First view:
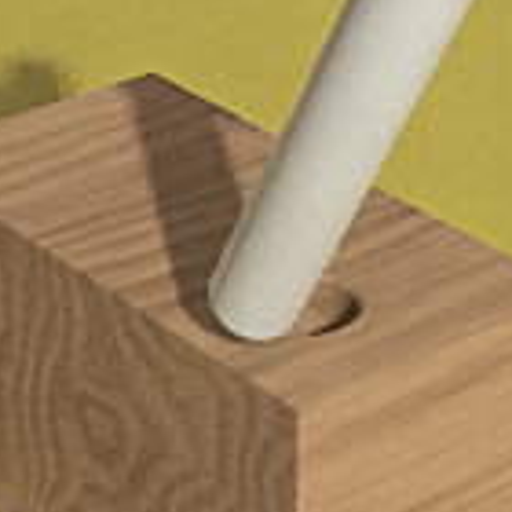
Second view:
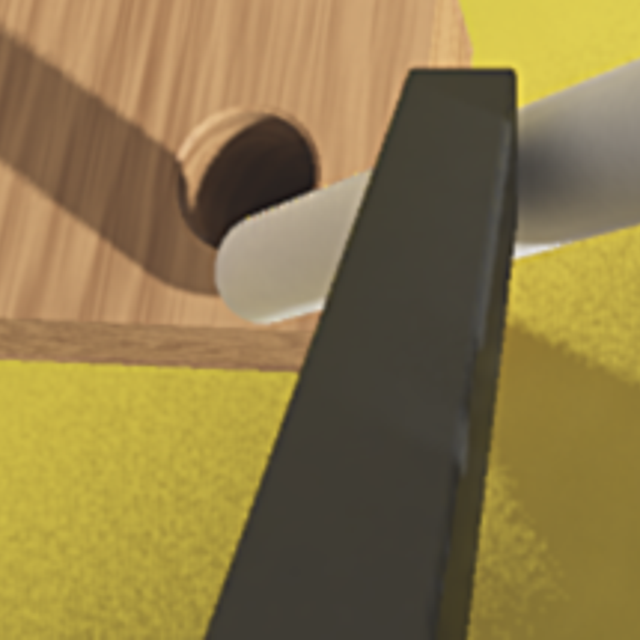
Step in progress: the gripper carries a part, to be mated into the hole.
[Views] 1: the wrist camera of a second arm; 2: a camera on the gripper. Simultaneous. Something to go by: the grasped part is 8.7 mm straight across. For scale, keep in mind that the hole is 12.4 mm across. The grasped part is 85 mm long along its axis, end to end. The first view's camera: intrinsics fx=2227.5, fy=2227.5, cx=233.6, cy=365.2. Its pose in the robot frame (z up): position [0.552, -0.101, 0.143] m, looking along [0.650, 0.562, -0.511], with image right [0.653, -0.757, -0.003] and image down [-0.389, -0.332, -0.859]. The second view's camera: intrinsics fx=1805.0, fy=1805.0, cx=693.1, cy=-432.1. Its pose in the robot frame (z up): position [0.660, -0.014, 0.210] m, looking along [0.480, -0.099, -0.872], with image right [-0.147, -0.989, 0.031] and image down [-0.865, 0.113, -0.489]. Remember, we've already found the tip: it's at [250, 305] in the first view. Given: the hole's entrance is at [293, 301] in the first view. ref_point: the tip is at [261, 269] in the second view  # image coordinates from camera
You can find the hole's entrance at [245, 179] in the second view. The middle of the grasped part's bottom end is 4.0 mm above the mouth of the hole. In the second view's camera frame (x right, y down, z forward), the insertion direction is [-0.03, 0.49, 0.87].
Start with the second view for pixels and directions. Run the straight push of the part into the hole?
Not yet. Tilt the part's tail end 29 degrees left, pivoting on its tip. Shift the part 3.1 mm left and 8.1 mm toward the top of the picture. Then guide it straight in.
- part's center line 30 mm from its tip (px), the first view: [362, 88]
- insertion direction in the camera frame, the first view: [0.00, 0.86, 0.51]
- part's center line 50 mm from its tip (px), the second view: [511, 185]
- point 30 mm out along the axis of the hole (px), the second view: [171, 103]
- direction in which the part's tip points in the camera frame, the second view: [-0.51, 0.40, 0.76]
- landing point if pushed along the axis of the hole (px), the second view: [269, 276]
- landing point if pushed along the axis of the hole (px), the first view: [250, 342]
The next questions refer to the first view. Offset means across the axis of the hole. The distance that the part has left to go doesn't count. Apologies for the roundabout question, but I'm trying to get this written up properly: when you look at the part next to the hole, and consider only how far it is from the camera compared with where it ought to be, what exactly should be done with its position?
Move it farther from the camera
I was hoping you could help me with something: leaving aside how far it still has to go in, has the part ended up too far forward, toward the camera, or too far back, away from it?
forward
